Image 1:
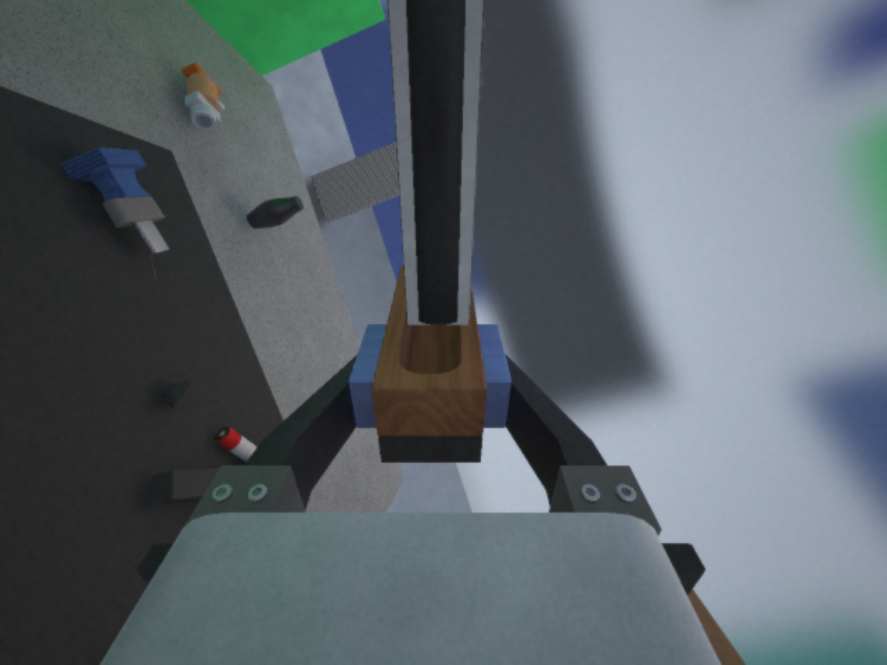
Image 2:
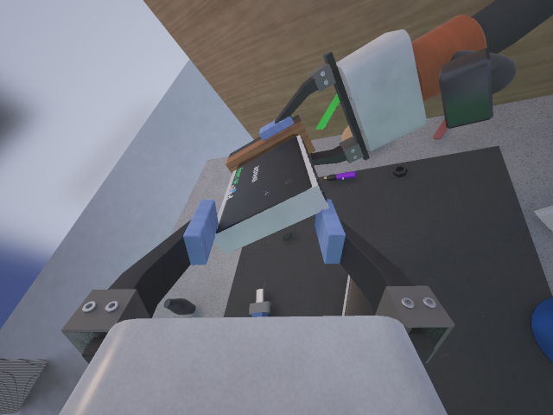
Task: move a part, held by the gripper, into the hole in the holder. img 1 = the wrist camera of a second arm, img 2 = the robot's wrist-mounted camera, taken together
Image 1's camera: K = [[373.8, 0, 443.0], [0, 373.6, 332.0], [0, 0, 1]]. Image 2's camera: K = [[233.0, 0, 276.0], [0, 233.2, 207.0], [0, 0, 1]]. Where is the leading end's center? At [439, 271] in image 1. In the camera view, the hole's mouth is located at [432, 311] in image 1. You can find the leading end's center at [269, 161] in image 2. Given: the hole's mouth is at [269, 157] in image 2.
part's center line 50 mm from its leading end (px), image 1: [438, 120]
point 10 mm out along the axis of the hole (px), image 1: [432, 289]
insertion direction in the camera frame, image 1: [0.00, 0.84, 0.55]
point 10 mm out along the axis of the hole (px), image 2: [269, 161]
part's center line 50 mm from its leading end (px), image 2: [269, 183]
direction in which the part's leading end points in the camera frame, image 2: [-0.01, -0.54, 0.84]
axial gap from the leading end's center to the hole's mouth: 18.5 mm
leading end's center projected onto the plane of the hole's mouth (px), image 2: [270, 154]
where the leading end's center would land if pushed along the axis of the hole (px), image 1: [439, 313]
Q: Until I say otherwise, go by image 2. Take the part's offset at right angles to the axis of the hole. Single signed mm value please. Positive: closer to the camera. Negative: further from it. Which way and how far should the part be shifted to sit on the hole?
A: -3.4
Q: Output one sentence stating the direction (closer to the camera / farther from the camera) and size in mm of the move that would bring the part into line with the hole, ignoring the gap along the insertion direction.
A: Move it 3.4 mm farther from the camera.
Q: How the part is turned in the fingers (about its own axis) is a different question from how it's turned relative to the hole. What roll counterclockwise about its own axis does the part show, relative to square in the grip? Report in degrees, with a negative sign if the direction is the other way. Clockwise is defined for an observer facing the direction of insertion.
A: +29
